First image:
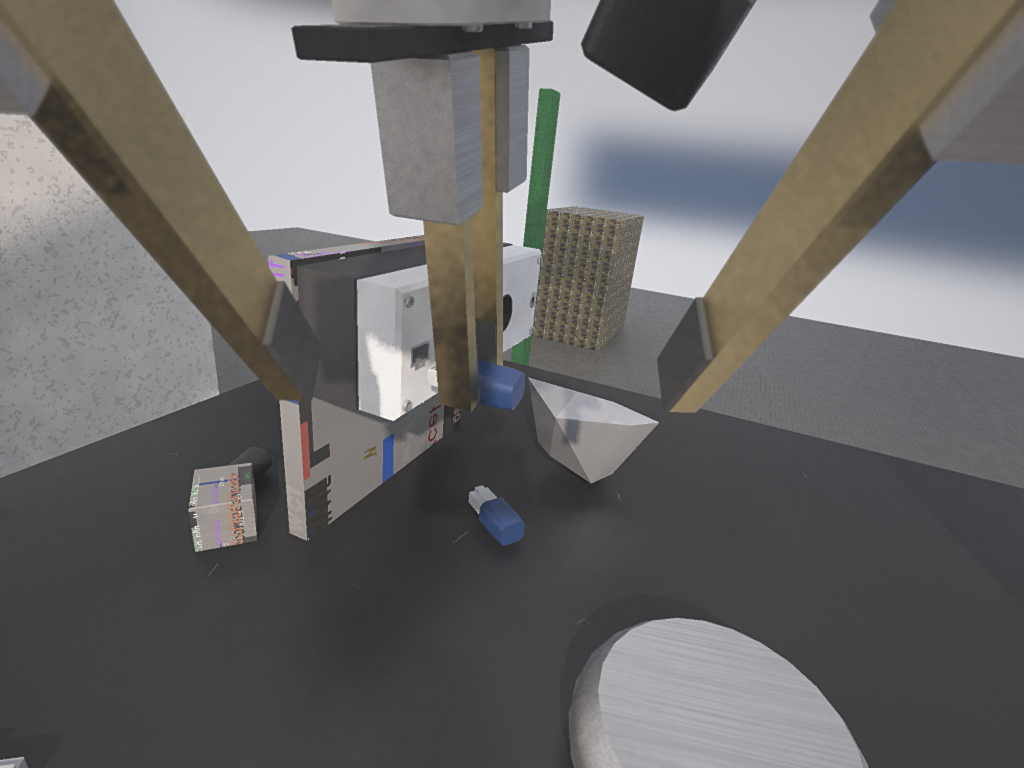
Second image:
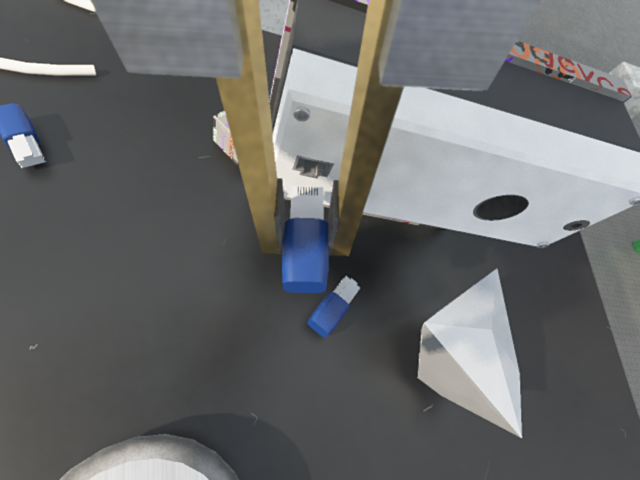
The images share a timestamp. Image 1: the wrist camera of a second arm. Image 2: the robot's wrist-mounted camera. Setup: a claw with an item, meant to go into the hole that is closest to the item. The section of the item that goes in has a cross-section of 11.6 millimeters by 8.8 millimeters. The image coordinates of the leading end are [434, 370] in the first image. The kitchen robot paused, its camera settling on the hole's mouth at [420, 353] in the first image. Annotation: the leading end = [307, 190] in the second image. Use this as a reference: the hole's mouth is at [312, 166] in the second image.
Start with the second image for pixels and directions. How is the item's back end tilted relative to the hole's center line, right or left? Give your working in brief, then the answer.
Leading end at [307, 190]
30 mm back along its center line: [305, 265]
If it were straight, that would be at [301, 265]
The difference has a component of 3.6 px right
At about 2.97 px/mm, that's 3.6 / 2.97 = 1.2 mm
Its back end leans asin(1.2 / 30) = 2° that way, so its leading end points left
So: Right

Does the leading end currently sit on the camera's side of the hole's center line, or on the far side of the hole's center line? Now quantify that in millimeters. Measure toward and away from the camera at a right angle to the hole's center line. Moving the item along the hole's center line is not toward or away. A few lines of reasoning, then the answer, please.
The second image: leading end at [307, 190], hole at [312, 166]
The first image: leading end at [434, 370], hole at [420, 353]
Let g be the gap along the axis, d the offset away from the second image's camera, and s the offset to the right in the second image
s ≈ -1.2 mm
In the second image it looks 9.0 mm out along the axis: 0.79 g + 0.61 d = 9.0
In the first image it looks 5.3 mm across the axis (down is positive): 0.81 d - 0.58 s = 5.3
Solving: g = 7.0 mm, d = 5.7 mm
So: Far side, 5.7 mm

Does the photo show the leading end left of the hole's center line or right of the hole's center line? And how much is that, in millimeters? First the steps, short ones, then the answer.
Leading end at [307, 190], hole at [312, 166]
Gap along the axis ≈ 7.0 mm
Pushed straight in, it lands at [308, 175]
Its miss has a component of 3.2 px left
Scale that way ≈ 2.66 px/mm
Offset = 3.2 / 2.66 = 1.2 mm
So: Left, 1.2 mm

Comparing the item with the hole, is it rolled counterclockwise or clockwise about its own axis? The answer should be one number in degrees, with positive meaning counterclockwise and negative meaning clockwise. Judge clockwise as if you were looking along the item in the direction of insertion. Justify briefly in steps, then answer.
Across its leading end, its midline runs from [292, 190] to [323, 191]
Matched to the hole, that would run from [292, 188] to [322, 193]
So it's rolled about 13° counterclockwise
So: 13
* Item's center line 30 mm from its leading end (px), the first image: [500, 387]
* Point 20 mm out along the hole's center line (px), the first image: [462, 364]
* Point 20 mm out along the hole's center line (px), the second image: [309, 213]
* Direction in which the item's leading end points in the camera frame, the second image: [0.01, -0.90, 0.43]
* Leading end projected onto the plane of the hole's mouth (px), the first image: [420, 366]

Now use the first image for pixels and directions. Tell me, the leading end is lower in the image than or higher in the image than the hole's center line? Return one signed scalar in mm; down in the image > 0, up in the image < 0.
5.3

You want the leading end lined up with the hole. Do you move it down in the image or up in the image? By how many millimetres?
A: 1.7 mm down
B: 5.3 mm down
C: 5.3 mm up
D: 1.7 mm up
C
